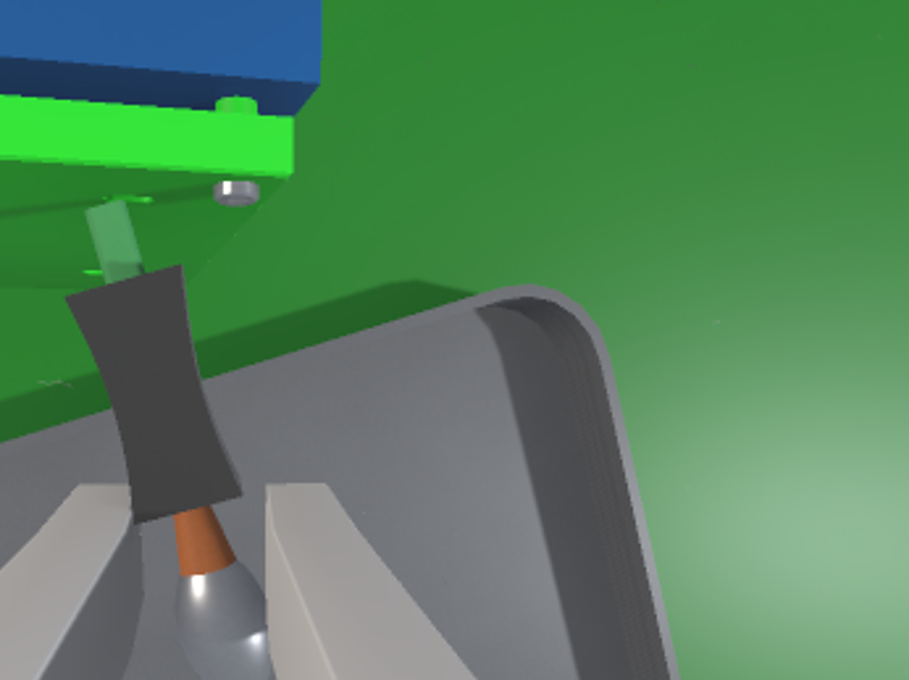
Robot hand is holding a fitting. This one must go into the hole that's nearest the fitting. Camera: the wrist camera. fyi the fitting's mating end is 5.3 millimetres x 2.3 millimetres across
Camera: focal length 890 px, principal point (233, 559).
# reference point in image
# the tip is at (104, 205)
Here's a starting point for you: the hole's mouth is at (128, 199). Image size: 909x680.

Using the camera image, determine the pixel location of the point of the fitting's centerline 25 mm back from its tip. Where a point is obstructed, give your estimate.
(159, 398)
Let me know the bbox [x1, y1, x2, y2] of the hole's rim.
[104, 195, 152, 203]
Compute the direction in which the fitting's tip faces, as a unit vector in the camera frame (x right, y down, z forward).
[-0.26, -0.92, -0.28]
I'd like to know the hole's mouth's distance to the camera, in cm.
12.2 cm
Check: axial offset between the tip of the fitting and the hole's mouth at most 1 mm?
yes
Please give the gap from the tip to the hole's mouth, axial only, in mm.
1
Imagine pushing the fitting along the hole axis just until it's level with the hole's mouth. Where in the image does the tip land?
(104, 198)
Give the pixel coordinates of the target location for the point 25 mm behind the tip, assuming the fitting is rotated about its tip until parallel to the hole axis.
(108, 405)
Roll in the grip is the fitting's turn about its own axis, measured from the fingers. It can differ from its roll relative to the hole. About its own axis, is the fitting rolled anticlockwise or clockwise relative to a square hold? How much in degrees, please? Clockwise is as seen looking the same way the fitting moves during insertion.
Hard to tell from this view: probably between 14.0° clockwise and 15.0° anticlockwise. I'd look again from closer, or from another side.
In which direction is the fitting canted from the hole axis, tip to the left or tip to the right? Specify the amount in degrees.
15.8° left
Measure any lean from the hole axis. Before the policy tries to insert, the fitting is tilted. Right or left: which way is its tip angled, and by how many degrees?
Left, 15.8 degrees
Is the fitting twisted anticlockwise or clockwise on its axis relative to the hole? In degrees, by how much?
Unclear from this view: somewhere between 6.0° anticlockwise and 35.0° anticlockwise. I'd look again from closer, or from another side.
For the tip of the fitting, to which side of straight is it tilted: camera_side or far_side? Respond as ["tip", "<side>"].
["tip", "camera_side"]
